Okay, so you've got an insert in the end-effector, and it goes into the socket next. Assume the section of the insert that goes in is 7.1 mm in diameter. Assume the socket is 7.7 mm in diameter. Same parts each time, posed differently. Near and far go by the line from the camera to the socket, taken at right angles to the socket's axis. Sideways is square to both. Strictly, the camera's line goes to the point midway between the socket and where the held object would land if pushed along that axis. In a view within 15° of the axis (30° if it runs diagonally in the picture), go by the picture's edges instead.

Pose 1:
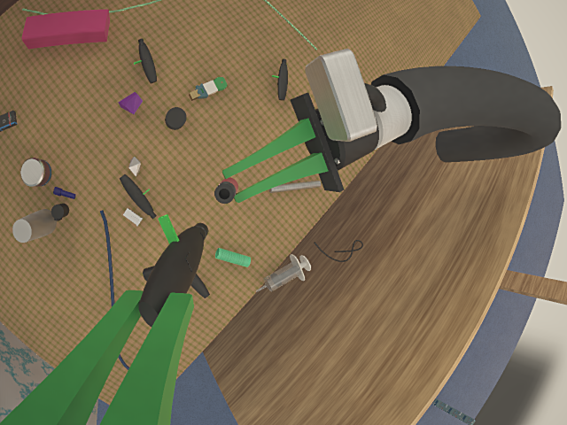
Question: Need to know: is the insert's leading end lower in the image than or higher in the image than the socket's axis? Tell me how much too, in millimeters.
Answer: Higher, 0.1 mm
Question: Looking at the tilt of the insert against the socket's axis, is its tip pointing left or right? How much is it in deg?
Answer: 0°
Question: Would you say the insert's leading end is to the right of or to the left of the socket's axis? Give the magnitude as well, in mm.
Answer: Left, 0.1 mm
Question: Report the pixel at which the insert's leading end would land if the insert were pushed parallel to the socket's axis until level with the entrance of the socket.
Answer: x=224, y=193
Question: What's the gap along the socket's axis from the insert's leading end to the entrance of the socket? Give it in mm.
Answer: 69.9 mm

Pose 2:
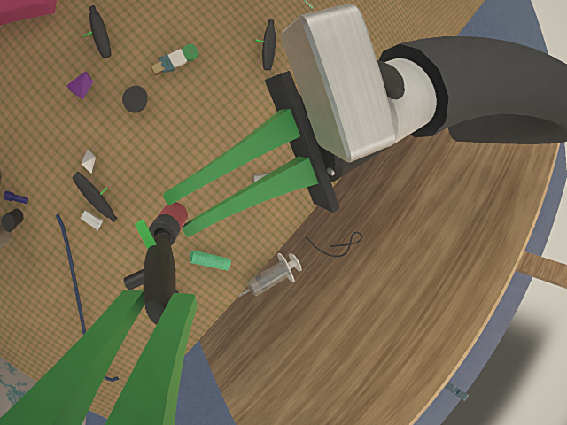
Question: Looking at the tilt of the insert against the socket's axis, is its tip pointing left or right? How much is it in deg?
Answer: Left, 8°
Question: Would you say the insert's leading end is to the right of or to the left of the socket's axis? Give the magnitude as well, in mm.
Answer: Right, 1.4 mm
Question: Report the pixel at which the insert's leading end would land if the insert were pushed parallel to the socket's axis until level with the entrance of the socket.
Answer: x=164, y=235
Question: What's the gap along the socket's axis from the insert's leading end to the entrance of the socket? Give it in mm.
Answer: 1.3 mm

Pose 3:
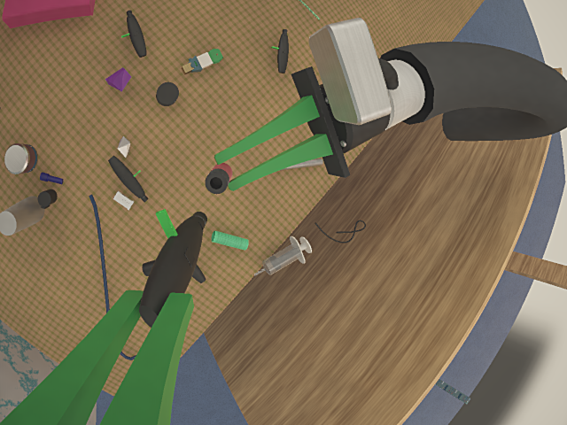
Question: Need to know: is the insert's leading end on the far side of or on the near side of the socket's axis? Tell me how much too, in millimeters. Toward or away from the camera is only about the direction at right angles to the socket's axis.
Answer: Far side, 0.8 mm
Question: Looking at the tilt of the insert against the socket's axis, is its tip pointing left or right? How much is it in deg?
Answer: 0°
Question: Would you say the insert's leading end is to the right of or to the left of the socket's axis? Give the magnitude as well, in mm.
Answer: Right, 1.6 mm
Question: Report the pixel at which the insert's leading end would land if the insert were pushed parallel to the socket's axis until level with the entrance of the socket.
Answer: x=217, y=185
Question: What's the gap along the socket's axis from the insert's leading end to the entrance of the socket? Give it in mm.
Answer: 48.5 mm

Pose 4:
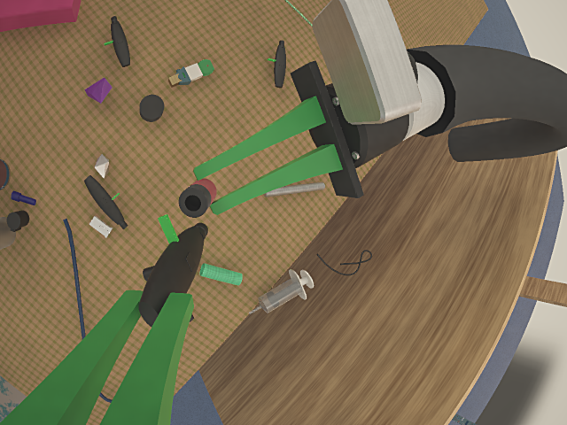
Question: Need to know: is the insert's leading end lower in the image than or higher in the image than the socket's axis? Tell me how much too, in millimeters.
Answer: Lower, 12.3 mm
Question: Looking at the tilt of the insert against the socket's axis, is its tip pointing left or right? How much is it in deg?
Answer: Right, 1°
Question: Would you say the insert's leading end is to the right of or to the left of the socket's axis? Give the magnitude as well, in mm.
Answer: Right, 3.1 mm
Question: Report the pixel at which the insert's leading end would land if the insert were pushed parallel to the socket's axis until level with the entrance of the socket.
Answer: x=201, y=228
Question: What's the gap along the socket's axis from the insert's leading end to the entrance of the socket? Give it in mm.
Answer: 1.3 mm

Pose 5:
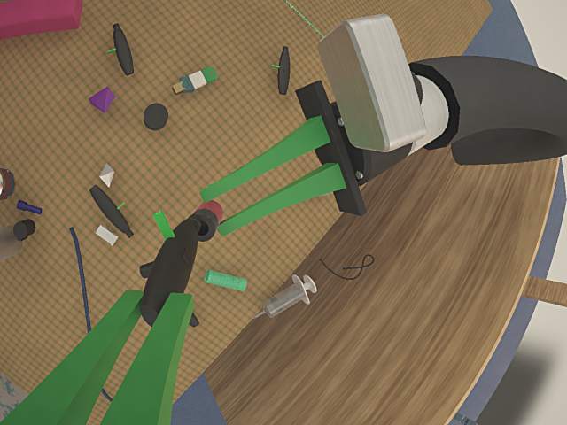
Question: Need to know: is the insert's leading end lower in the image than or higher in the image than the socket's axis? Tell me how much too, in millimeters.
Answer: Higher, 4.3 mm
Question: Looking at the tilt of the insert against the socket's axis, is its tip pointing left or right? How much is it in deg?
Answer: Left, 3°
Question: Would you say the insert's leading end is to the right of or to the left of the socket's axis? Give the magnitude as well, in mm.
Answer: Left, 1.9 mm
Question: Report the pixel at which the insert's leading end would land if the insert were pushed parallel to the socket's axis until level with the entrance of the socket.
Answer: x=196, y=219
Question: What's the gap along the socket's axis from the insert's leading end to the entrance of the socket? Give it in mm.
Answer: 2.4 mm

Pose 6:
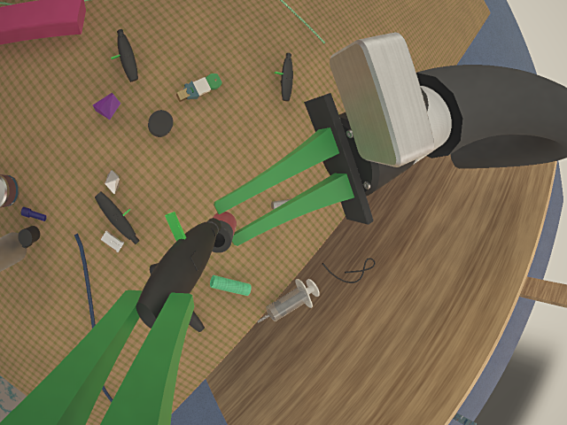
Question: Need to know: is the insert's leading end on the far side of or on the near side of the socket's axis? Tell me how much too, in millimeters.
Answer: Near side, 8.4 mm
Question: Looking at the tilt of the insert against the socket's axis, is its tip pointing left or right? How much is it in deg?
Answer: Right, 5°
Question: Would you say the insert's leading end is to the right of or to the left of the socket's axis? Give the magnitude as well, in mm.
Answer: Left, 4.1 mm
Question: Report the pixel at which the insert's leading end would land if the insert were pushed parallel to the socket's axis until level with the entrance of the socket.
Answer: x=215, y=221
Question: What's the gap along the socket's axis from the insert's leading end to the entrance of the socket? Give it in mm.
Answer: 4.9 mm

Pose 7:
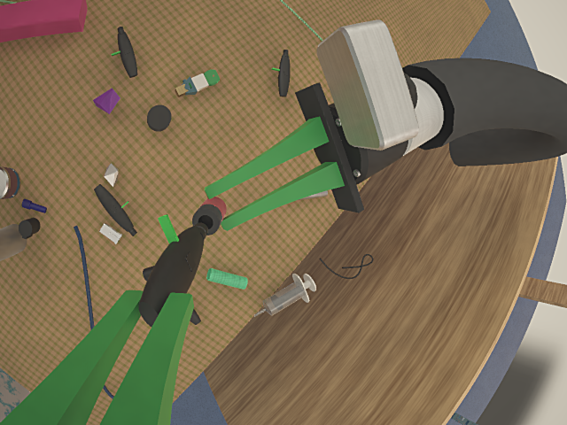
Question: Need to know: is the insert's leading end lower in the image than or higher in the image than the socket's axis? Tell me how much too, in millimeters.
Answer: 0.0 mm
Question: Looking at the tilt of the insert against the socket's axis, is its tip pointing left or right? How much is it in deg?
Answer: 0°
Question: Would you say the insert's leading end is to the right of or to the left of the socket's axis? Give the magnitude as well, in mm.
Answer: 0.0 mm
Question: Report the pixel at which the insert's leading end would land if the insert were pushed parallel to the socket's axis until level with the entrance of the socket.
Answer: x=205, y=222
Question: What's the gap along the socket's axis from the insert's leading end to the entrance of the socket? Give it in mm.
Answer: 10.2 mm
